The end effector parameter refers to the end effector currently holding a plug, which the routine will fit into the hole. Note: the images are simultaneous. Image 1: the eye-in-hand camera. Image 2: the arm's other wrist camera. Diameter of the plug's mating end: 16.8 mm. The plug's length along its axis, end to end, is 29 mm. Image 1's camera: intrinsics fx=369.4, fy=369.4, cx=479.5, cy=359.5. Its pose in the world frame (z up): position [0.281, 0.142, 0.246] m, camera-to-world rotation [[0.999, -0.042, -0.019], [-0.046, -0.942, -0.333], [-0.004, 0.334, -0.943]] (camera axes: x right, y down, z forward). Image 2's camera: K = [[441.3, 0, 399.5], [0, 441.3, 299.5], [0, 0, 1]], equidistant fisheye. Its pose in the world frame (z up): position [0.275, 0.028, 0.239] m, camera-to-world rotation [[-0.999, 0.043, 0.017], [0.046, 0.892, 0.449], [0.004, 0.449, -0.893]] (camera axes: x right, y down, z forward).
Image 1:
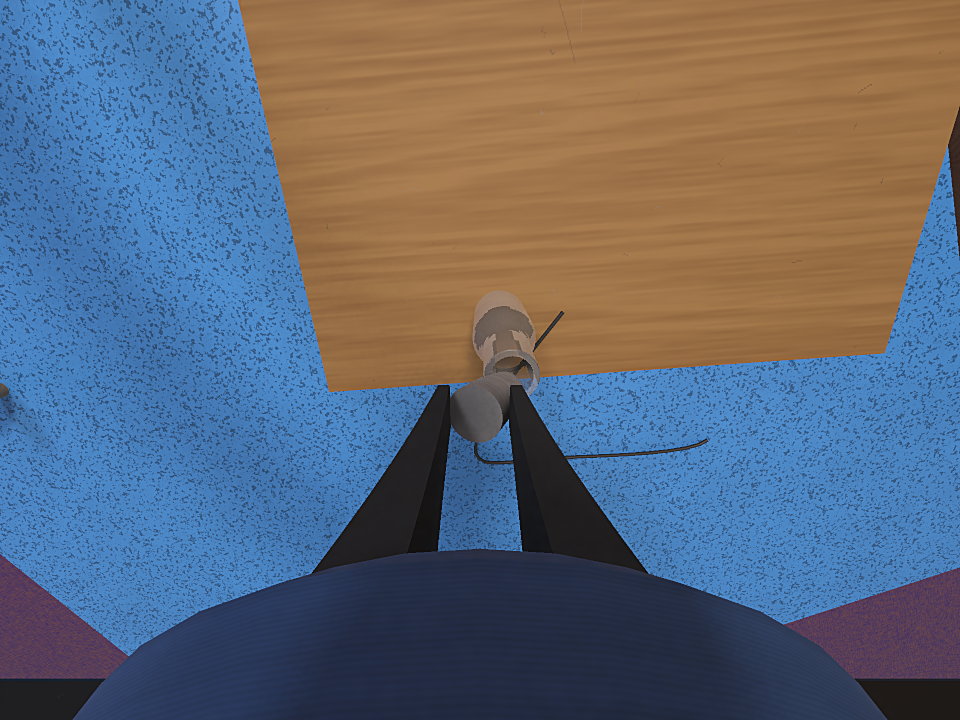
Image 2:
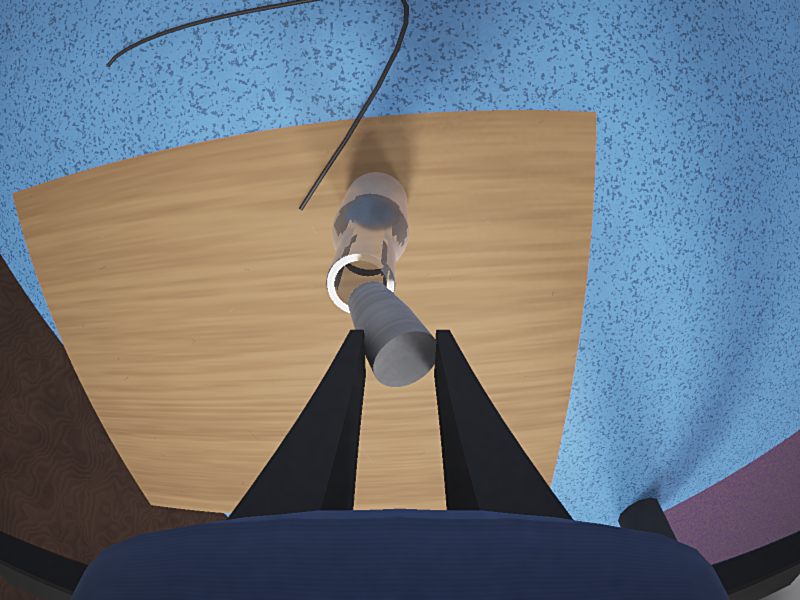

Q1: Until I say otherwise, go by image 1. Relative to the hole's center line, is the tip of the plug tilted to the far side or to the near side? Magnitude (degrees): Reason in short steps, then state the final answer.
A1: Tip at (505, 388)
20 mm back along its center line: (485, 405)
If it were straight, that would be at (508, 414)
The difference has a component of 10.6 px to the near side
At about 2.82 px/mm, that's 10.6 / 2.82 = 3.8 mm
Its back end leans asin(3.8 / 20) = 11° that way, so its tip points to the far side
So: 11° to the far side
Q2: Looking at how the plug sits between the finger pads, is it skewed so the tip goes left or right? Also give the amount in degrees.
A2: 22° right
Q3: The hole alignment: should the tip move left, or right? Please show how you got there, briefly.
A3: Tip at (505, 388), hole at (512, 376)
Gap along the axis ≈ 11.3 mm
Pushed straight in, it lands at (503, 377)
Its miss has a component of 8.7 px left
Scale that way ≈ 2.52 px/mm
Offset = 8.7 / 2.52 = 3.5 mm
So: right
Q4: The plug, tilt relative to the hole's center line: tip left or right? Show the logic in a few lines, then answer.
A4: Tip at (505, 388)
20 mm back along its center line: (485, 405)
If it were straight, that would be at (508, 414)
The difference has a component of 21.8 px left
At about 3.14 px/mm, that's 21.8 / 3.14 = 6.9 mm
Its back end leans asin(6.9 / 20) = 20° that way, so its tip points right
So: right
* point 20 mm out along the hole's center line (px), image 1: (516, 398)
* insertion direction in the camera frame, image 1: [0.00, -0.33, 0.94]
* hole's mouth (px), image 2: (360, 285)
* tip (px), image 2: (369, 300)
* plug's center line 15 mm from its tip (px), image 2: (387, 329)
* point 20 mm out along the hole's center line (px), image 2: (355, 315)
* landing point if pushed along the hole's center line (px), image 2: (371, 284)
